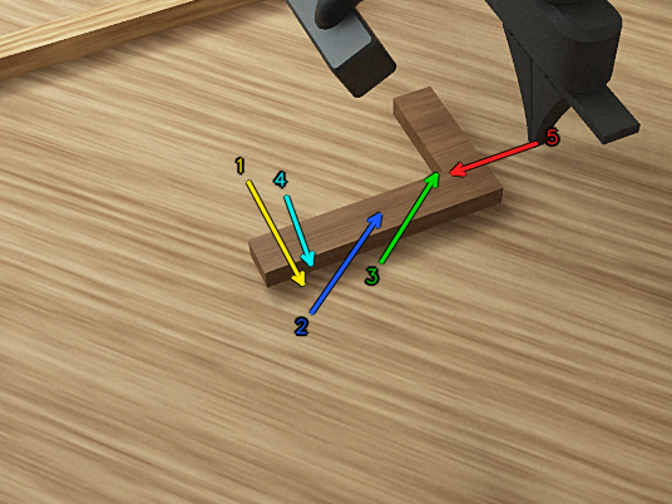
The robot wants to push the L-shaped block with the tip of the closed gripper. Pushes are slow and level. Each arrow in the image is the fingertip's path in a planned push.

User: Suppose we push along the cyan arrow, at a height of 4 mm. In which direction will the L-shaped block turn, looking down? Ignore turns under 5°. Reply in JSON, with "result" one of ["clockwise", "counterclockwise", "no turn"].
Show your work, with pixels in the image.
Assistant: The push goes from (286, 197) to (310, 264).
In the image, it goes mostly down.
The center of mass is at (397, 192).
The push's line passes left of the center of mass.
Pushing down, left of the center of mass, turns it counterclockwise.
Answer: {"result": "counterclockwise"}
